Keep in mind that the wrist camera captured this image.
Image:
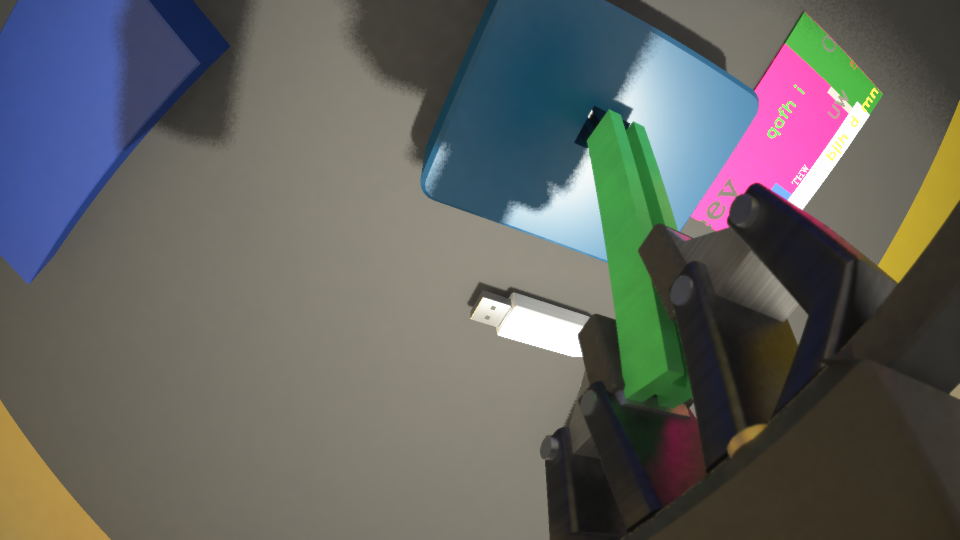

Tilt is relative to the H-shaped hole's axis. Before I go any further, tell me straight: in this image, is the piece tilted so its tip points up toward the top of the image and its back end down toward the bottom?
Yes
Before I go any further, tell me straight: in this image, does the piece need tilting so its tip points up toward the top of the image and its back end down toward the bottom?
No
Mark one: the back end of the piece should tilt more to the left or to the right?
right
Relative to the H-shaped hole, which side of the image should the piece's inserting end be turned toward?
Left
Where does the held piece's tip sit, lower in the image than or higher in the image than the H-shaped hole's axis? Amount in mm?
higher, 2.3 mm
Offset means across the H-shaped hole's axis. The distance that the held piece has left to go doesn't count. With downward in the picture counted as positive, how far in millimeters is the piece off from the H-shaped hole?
-2.3 mm
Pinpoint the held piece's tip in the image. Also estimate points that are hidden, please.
(615, 133)
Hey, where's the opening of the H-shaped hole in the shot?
(602, 133)
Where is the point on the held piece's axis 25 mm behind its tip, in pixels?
(631, 196)
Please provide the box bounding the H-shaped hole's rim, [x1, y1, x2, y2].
[574, 107, 630, 157]
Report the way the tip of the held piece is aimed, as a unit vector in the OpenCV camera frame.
[0.06, -0.75, 0.66]
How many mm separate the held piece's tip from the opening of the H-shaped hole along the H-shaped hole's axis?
6.1 mm
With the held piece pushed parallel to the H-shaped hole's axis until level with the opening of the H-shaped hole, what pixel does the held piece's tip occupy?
(609, 125)
